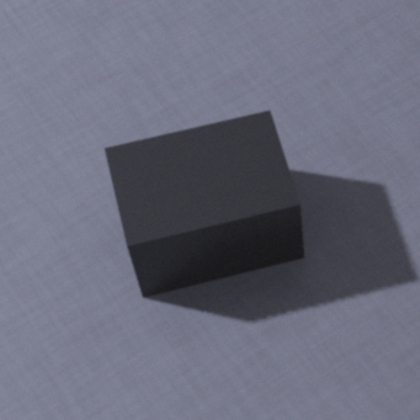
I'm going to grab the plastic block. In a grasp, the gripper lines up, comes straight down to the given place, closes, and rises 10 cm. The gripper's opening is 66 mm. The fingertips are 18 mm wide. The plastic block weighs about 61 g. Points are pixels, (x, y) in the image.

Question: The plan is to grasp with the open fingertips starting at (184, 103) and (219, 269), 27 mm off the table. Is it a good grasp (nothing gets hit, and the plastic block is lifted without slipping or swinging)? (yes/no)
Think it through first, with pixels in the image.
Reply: Way in: clear.
The fingers overlap it by 5 mm from their tips.
Width at the pads: 38 mm
Once gripped, the pads press on it head-on.
Weight: about 61 g
Center of mass: (206, 204), 0 mm horizontally from the middle of where it's gripped
The pads can hold that.
Answer: yes
